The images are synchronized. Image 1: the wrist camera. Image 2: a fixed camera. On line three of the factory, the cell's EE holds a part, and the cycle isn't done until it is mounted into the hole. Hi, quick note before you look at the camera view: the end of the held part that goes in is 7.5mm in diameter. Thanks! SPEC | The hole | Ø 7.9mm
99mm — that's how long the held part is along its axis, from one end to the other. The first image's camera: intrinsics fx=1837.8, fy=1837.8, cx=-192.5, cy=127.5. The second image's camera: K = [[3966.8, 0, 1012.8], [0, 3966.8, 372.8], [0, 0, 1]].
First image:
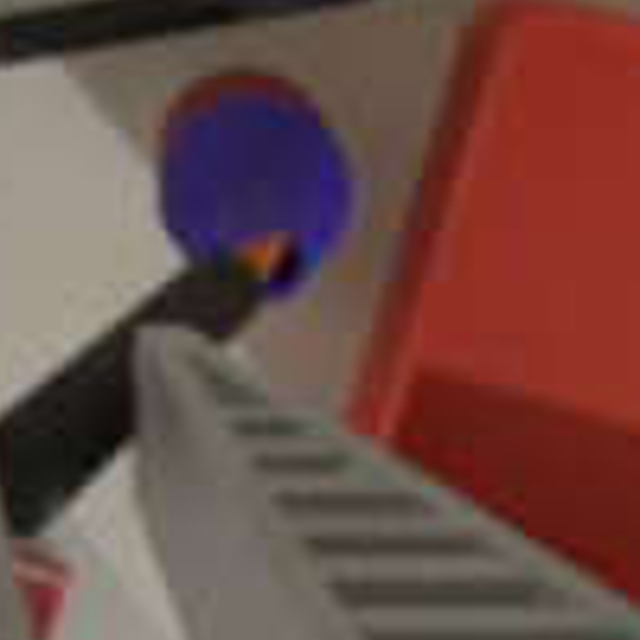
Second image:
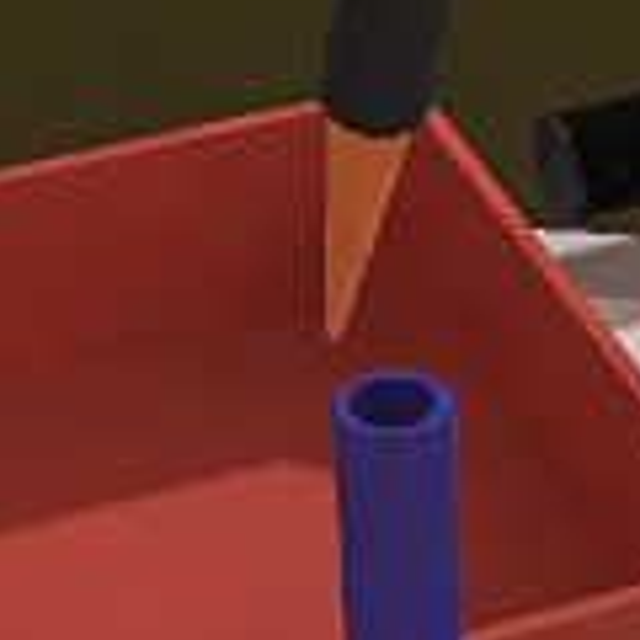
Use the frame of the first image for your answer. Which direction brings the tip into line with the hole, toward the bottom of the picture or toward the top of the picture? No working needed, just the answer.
Down
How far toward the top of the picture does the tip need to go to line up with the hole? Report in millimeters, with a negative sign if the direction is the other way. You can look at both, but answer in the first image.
-5.5
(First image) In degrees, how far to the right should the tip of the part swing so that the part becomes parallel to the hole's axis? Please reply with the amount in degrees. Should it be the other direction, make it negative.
-16
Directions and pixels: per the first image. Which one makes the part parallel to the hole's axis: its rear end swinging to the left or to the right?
Right
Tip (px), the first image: (279, 238)
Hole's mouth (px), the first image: (270, 262)
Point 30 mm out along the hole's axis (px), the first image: (284, 319)
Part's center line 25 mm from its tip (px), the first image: (231, 281)
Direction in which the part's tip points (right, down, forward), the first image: [0.45, -0.15, 0.88]
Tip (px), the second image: (333, 332)
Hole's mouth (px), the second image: (392, 402)
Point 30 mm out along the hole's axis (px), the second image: (379, 121)
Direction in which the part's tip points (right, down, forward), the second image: [-0.24, 0.66, 0.71]
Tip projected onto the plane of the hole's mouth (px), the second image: (338, 422)
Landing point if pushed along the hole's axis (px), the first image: (274, 222)
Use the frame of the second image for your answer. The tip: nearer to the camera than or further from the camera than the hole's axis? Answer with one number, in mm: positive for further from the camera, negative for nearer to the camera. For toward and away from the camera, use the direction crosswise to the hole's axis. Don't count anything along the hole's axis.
-2.6
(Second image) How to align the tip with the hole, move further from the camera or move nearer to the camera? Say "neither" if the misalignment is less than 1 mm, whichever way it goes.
Further
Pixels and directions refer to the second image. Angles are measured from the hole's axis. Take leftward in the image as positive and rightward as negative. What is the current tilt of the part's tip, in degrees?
9°
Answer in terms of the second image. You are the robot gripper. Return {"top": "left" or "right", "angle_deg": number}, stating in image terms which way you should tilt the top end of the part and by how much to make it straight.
{"top": "left", "angle_deg": 9}
